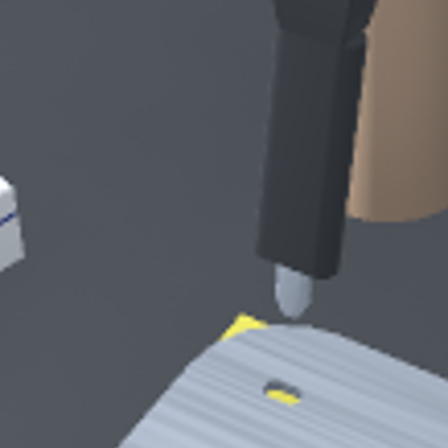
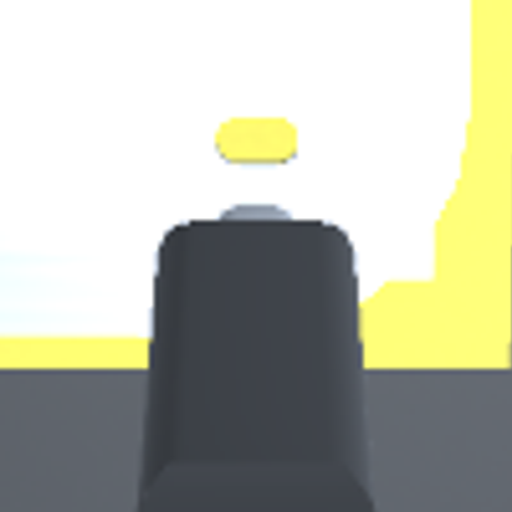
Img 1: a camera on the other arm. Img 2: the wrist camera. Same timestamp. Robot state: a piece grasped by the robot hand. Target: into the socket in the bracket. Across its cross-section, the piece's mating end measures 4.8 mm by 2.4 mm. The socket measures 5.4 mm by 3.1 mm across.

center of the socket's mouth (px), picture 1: (282, 392)
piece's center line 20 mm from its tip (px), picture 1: (305, 178)
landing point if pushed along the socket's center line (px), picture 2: (257, 183)
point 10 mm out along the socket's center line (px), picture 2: (256, 160)
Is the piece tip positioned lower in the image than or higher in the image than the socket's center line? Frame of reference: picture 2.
lower
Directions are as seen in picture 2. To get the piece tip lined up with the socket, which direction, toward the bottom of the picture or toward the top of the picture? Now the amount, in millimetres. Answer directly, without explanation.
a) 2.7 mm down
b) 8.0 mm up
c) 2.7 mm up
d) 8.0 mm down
c
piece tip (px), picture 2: (256, 209)
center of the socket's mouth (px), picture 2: (257, 140)
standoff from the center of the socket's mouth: 12.0 mm
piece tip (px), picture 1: (290, 314)
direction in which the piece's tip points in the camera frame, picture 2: [0.00, -0.51, 0.86]
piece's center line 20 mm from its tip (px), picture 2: (256, 348)
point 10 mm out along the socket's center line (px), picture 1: (280, 338)
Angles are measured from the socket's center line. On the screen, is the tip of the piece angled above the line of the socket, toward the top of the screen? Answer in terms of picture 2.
Yes
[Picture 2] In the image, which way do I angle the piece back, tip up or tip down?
Tip down
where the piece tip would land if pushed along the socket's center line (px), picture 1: (293, 378)
